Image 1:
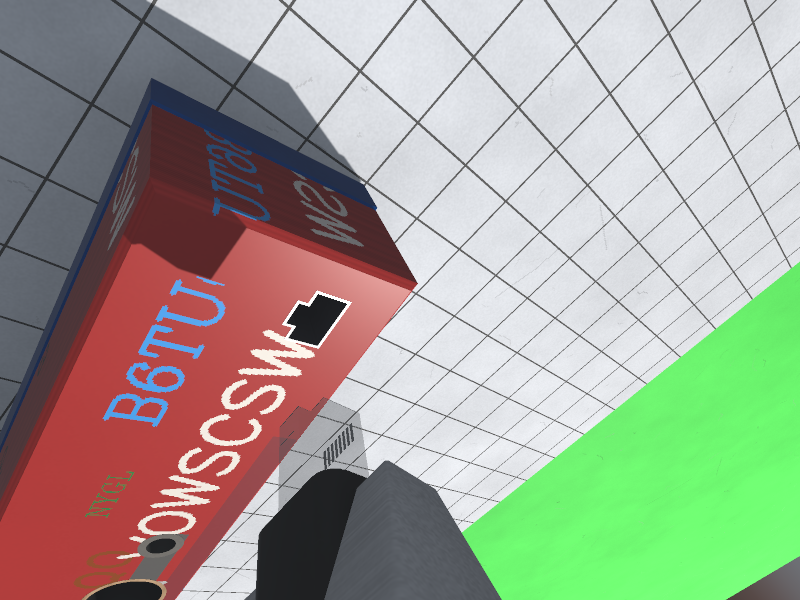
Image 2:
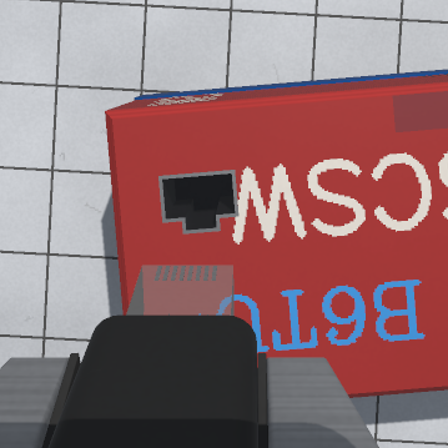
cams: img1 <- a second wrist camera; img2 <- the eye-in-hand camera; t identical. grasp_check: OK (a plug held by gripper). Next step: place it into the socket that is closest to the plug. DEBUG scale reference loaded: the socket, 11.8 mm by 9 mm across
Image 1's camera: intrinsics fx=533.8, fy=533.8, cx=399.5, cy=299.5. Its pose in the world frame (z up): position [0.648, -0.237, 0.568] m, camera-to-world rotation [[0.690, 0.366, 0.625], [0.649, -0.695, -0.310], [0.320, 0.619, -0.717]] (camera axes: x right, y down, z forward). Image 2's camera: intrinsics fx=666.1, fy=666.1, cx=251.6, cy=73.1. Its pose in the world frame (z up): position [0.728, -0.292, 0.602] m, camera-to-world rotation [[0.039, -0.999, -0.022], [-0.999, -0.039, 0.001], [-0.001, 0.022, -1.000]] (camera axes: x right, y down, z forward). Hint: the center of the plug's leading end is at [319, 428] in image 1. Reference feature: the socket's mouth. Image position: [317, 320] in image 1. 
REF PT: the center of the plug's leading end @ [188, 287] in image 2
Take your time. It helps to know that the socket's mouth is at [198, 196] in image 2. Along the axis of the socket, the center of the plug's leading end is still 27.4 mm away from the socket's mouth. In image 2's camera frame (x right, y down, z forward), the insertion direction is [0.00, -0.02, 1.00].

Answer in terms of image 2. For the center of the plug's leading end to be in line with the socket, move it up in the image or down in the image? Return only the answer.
Up
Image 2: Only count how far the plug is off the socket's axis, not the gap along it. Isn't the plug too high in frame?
No
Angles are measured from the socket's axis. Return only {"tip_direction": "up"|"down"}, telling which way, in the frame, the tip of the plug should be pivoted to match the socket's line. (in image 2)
{"tip_direction": "down"}
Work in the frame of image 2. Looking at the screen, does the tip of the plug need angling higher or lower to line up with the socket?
Lower
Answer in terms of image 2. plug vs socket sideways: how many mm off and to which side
1 mm, right
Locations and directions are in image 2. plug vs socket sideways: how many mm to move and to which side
1 mm, left
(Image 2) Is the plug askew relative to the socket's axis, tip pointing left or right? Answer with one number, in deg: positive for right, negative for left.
-0.1
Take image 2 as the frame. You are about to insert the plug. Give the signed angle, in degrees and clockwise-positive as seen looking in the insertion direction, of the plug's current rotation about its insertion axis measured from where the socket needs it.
+4.8°
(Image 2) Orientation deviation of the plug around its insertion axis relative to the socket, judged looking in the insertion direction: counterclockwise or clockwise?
clockwise
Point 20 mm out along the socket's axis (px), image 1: [342, 397]
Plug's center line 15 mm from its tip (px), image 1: [325, 513]
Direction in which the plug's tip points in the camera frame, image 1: [-0.17, -0.54, 0.82]
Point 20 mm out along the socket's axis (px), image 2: [187, 225]
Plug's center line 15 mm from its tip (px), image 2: [175, 362]
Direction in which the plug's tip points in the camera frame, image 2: [0.00, -0.22, 0.98]
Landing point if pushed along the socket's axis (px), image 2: [204, 232]
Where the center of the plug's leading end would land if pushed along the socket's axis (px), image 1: [288, 314]
